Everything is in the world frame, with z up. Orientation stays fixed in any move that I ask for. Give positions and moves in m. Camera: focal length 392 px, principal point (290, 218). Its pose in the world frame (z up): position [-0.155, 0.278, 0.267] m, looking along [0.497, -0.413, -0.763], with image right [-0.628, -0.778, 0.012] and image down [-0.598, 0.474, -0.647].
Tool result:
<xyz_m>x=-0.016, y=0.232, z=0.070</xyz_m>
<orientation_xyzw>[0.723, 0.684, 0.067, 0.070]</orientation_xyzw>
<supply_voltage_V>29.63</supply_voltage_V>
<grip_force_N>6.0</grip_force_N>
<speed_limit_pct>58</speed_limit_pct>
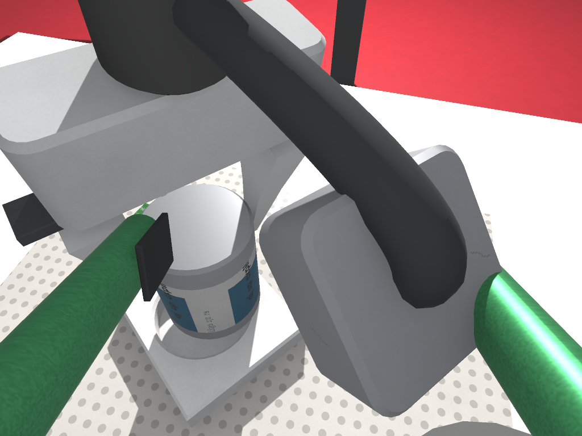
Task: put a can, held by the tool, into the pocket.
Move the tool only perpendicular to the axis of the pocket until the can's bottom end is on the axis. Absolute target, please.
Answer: x=-0.019, y=0.243, z=0.070
